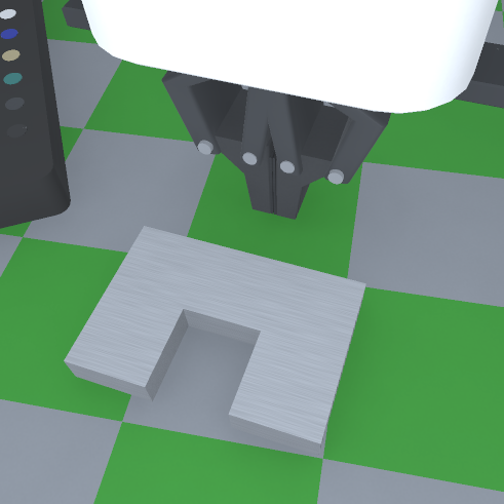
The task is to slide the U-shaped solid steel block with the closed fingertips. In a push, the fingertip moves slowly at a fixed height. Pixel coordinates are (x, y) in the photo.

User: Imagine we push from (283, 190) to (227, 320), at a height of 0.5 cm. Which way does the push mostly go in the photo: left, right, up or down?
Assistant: down

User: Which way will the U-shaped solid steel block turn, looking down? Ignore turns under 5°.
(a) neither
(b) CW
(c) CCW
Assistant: a
